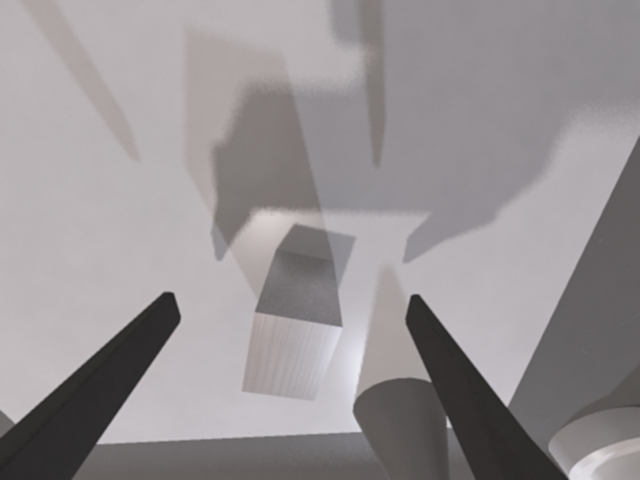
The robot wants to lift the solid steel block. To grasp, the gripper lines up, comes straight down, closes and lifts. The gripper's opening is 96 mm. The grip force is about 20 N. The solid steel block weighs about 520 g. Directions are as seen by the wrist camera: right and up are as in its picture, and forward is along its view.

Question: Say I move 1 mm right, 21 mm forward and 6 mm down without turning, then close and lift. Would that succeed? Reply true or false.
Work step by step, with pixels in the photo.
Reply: Open fingertips: (205, 305) and (394, 307)
Their height above the table: 17 mm
Way in: clear.
The fingers overlap it by 30 mm from their tips.
Width at the pads: 34 mm
Once gripped, the pads press on it about 5° from head-on.
Weight: about 520 g
Center of mass: (293, 318), 2 mm horizontally from the middle of where it's gripped
The pads can hold that.
Answer: true

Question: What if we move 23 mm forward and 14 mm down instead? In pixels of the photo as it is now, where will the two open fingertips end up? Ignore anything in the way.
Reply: (206, 319) and (391, 320)

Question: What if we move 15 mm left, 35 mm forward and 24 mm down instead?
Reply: (189, 330) and (358, 331)
